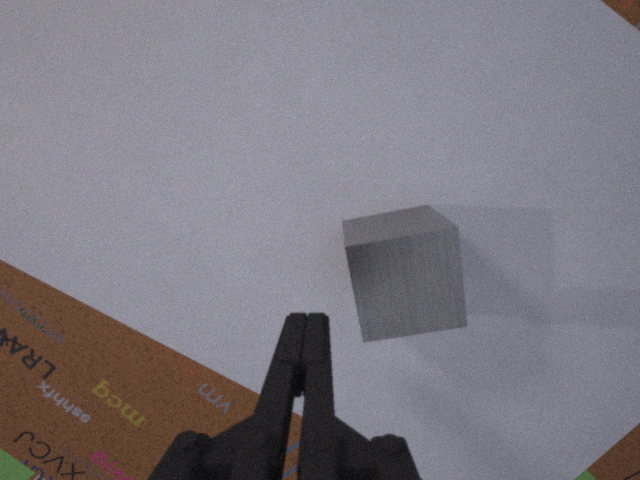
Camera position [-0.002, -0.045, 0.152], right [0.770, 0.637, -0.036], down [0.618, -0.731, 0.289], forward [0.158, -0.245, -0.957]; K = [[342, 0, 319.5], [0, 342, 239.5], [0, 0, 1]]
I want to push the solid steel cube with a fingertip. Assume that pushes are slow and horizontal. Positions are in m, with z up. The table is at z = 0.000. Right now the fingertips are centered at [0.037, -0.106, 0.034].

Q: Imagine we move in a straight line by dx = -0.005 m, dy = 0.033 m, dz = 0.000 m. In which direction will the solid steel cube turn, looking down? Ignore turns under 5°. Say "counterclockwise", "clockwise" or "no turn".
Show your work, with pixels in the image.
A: The push goes from [307, 328] to [354, 261].
In the image, it goes mostly up.
The center of mass is at [397, 268]. Projected to the push's height, it's at [405, 283].
The push's line passes left of the center of mass.
Pushing up, left of the center of mass, turns it clockwise.
Answer: clockwise
